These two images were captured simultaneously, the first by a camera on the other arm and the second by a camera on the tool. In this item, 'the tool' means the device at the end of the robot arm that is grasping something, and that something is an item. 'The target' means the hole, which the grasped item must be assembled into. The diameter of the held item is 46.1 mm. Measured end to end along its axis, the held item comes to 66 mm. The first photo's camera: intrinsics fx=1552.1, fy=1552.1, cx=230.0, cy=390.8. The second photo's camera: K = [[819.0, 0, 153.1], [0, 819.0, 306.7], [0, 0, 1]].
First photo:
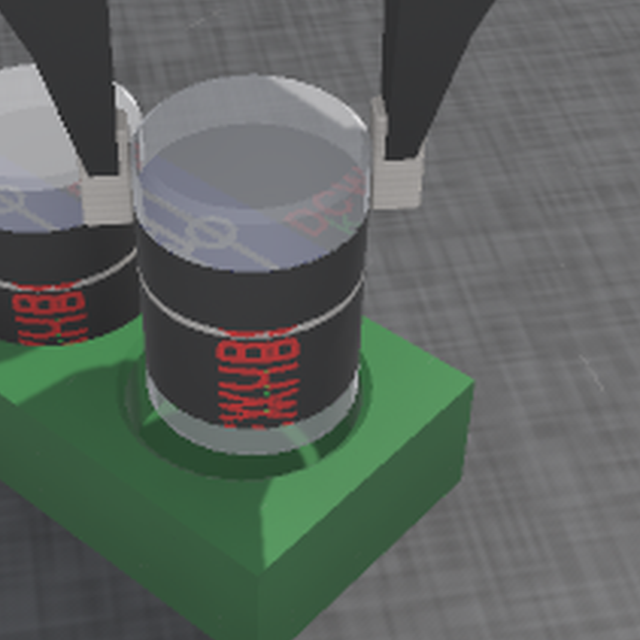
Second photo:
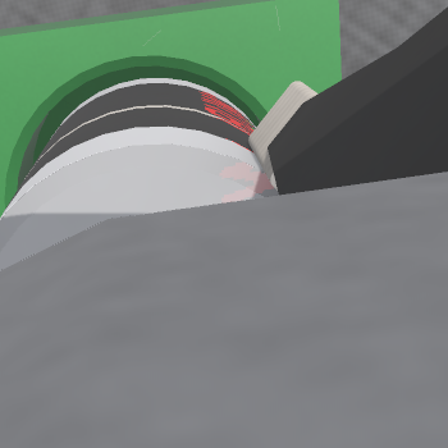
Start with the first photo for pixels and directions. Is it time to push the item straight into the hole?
Yes. It's lined up and straight, so slide it straight in.

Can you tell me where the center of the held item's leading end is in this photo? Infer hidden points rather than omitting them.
(252, 383)

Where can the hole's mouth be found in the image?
(243, 384)

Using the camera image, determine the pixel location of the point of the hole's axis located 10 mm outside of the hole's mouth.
(243, 351)

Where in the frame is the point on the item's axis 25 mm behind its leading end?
(252, 298)

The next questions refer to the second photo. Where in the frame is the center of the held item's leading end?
(157, 200)

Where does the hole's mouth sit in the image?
(151, 207)

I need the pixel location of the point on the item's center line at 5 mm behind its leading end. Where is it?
(157, 207)

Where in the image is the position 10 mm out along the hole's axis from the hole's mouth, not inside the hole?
(150, 222)

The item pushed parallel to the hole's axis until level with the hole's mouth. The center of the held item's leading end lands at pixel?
(157, 200)

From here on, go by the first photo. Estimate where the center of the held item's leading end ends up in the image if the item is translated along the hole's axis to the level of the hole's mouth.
(252, 383)

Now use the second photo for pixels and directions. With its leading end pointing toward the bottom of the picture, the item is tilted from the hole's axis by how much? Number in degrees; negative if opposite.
0

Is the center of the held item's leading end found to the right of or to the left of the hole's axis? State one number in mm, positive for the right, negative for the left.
1

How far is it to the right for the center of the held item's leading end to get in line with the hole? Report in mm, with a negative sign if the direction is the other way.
-1
